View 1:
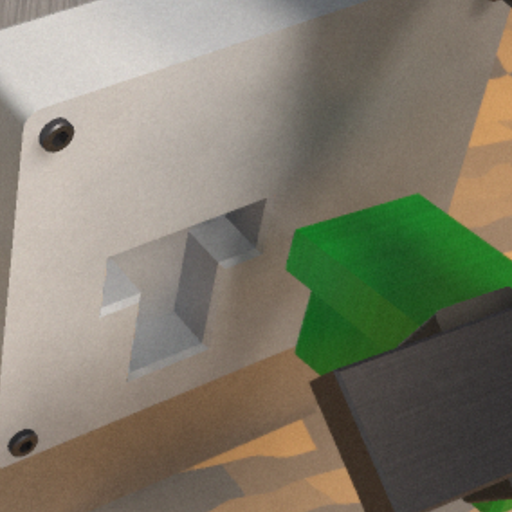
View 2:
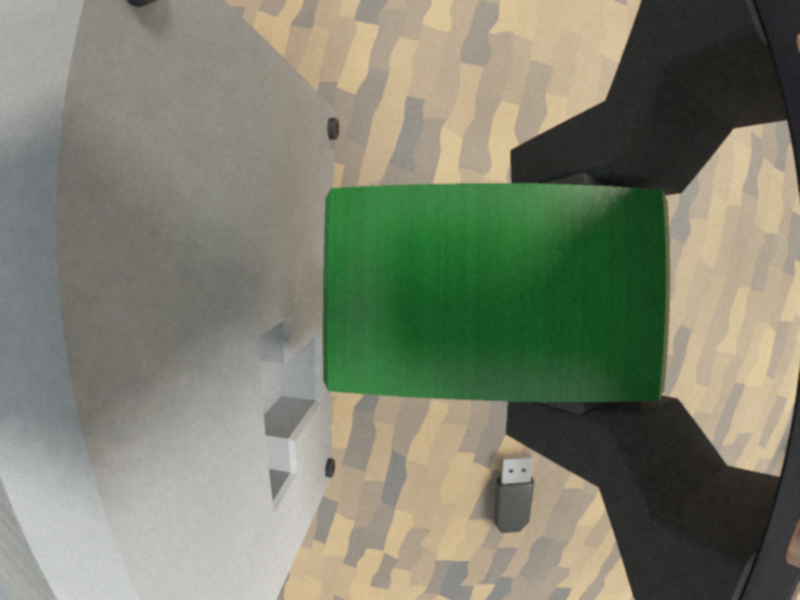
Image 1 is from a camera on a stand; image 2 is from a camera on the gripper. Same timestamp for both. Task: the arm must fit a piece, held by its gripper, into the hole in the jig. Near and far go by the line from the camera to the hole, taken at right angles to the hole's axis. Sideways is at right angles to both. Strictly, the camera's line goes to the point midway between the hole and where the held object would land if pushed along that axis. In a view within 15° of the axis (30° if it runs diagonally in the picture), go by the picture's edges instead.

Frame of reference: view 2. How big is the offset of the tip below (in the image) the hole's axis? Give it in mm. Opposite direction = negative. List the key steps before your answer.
Tip at (350, 290), hole at (297, 395)
Gap along the axis ≈ 11.8 mm
Pushed straight in, it lands at (284, 286)
Its miss has a component of 107.3 px up in the image
Scale that way ≈ 5.44 px/mm
Offset = 107.3 / 5.44 = 19.7 mm
Answer: -19.7
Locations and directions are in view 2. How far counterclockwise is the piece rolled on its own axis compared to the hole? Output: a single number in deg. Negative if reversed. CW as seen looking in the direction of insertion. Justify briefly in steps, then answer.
Across its tip, its midline runs from (350, 365) to (352, 214)
Matched to the hole, that would run from (353, 363) to (348, 213)
So it's rolled about 9° clockwise
Answer: -9
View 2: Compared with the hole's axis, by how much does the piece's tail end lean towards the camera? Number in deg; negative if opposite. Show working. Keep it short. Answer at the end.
Tip at (350, 290)
30 mm back along its center line: (535, 292)
If it were straight, that would be at (532, 299)
The difference has a component of 5.3 px closer to the camera
At about 1.64 px/mm, that's 5.3 / 1.64 = 3.2 mm
Its tail end leans asin(3.2 / 30) = 6° that way, so its tip points farther from the camera
Answer: +6
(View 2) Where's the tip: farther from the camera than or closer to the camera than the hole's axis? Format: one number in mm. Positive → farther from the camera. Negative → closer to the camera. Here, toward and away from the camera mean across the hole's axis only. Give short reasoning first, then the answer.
View 2: tip at (350, 290), hole at (297, 395)
View 1: tip at (333, 275), hole at (180, 298)
Let g be the gap along the axis, d the offset away from view 2's camera, and s the offset downward in view 2
s ≈ -19.7 mm
In view 2 it looks 6.8 mm out along the axis: 0.95 g + 0.3 d + 0.04 s = 6.8
In view 1 it looks 21.7 mm across the axis (right is positive): -0.79 d - 0.62 s = 21.7
Solving: g = 11.8 mm, d = -12.0 mm
Answer: -12.0
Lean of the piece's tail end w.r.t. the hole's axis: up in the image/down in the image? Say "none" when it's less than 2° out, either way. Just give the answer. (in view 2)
none
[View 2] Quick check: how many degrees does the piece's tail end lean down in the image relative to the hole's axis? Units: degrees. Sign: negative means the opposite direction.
-1
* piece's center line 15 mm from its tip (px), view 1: (396, 324)
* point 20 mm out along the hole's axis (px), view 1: (250, 375)
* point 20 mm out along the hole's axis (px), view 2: (398, 405)
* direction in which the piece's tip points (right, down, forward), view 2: [-0.98, -0.02, 0.19]
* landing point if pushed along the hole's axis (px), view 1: (291, 233)
